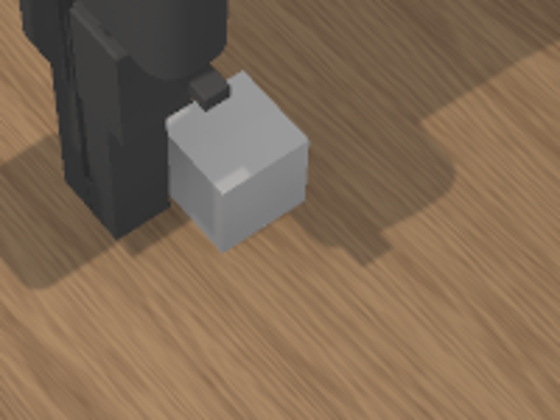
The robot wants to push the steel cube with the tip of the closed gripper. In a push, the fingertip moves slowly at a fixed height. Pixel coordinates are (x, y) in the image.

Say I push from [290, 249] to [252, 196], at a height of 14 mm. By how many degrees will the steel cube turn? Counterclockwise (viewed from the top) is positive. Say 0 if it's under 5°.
0

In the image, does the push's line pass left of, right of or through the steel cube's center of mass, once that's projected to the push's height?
Through it

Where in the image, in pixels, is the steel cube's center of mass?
[232, 162]
